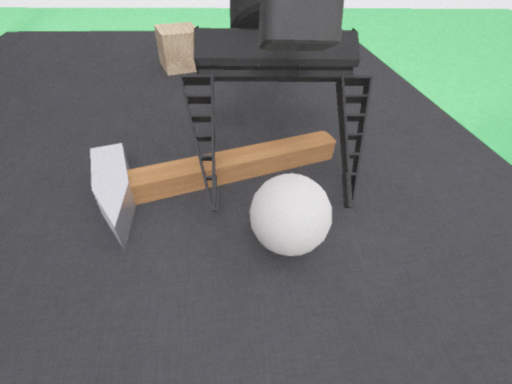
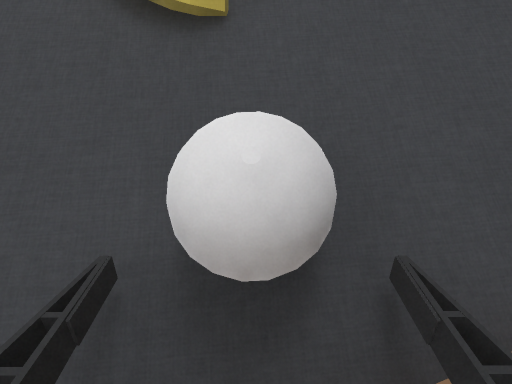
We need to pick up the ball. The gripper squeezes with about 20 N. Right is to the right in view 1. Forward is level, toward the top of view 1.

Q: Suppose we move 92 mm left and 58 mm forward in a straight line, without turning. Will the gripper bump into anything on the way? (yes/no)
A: yes
